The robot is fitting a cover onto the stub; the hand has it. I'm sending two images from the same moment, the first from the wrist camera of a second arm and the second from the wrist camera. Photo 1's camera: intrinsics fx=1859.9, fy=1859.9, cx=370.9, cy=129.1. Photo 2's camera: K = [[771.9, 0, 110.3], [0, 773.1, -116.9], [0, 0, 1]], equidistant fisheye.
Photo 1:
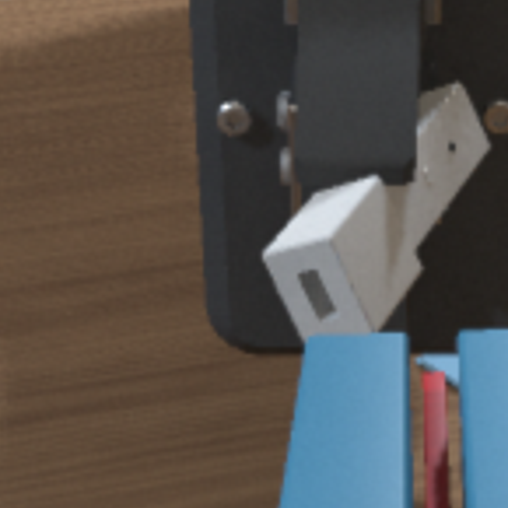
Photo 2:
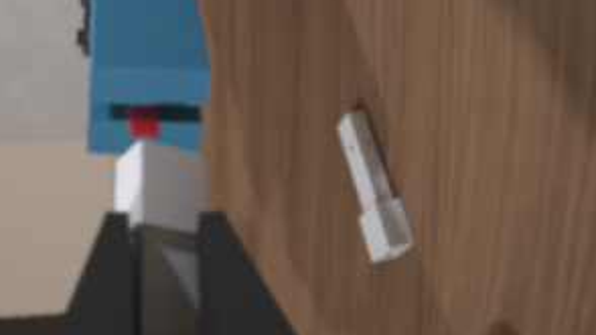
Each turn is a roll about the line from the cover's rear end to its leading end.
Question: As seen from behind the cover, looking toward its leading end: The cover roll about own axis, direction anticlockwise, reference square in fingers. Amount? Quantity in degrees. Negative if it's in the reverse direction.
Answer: -25

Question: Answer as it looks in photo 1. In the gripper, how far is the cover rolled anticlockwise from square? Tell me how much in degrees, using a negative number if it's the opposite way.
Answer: +25

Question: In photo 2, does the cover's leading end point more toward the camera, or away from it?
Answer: away

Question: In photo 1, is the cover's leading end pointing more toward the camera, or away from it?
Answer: toward
